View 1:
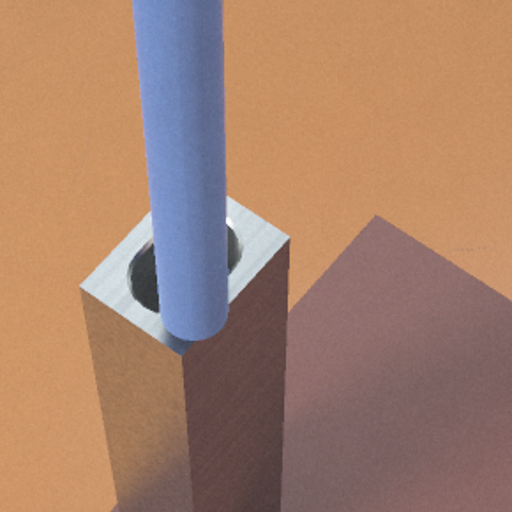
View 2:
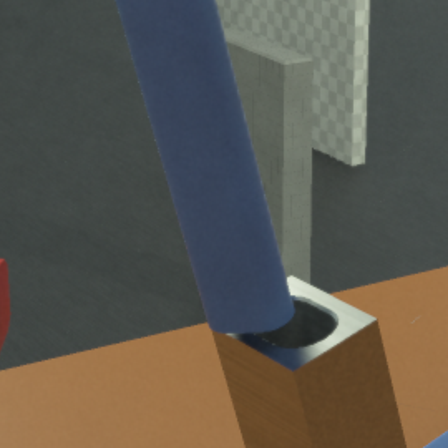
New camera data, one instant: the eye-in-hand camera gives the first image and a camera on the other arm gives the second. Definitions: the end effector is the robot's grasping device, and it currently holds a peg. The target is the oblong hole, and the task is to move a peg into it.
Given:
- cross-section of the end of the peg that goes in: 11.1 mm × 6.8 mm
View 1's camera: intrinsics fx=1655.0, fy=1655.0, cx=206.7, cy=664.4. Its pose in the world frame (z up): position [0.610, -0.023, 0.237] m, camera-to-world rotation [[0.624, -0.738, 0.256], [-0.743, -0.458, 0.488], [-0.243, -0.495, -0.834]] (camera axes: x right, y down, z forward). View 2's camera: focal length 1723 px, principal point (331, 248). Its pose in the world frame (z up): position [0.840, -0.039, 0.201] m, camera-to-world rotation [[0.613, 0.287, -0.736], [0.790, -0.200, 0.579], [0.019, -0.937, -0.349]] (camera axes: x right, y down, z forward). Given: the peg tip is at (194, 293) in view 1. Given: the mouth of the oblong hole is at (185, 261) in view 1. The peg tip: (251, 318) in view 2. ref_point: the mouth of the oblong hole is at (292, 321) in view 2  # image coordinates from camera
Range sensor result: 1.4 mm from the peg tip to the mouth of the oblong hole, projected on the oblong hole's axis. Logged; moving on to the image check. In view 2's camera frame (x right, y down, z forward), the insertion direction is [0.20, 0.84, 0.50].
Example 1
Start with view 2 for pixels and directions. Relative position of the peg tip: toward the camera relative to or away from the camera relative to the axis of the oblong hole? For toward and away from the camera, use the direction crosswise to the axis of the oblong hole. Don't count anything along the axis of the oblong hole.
Away
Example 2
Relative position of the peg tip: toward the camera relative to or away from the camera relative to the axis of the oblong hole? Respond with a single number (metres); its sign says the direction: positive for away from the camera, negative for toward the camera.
0.0009
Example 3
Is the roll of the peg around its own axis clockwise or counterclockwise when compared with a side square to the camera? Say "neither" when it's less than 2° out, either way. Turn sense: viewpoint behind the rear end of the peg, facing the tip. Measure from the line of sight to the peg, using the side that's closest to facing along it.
Clockwise
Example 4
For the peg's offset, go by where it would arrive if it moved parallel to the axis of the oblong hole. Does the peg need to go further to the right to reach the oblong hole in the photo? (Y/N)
Y
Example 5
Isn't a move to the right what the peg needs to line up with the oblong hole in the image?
Yes
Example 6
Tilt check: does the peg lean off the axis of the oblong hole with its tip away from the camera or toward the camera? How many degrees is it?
0°
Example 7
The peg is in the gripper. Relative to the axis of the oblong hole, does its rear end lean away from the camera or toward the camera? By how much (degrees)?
0°
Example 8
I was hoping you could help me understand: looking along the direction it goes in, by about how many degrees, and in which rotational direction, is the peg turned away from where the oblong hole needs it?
39° counterclockwise
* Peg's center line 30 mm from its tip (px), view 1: (183, 89)
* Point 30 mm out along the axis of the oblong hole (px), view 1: (171, 56)
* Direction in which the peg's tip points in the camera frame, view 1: [0.02, 0.35, 0.94]
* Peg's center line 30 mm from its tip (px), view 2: (193, 104)
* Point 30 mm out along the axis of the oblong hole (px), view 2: (236, 107)
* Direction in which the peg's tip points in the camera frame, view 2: [0.20, 0.84, 0.50]
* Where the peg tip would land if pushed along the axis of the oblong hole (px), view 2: (254, 327)
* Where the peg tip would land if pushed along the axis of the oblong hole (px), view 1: (194, 301)
